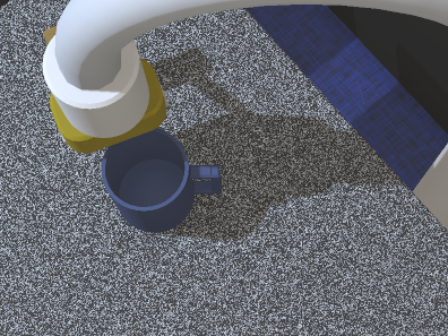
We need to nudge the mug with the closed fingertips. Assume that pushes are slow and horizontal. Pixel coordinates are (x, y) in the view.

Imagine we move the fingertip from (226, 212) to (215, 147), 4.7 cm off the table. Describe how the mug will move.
It slides, and turns counterclockwise by about 35° (seen from above).

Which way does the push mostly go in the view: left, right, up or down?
up
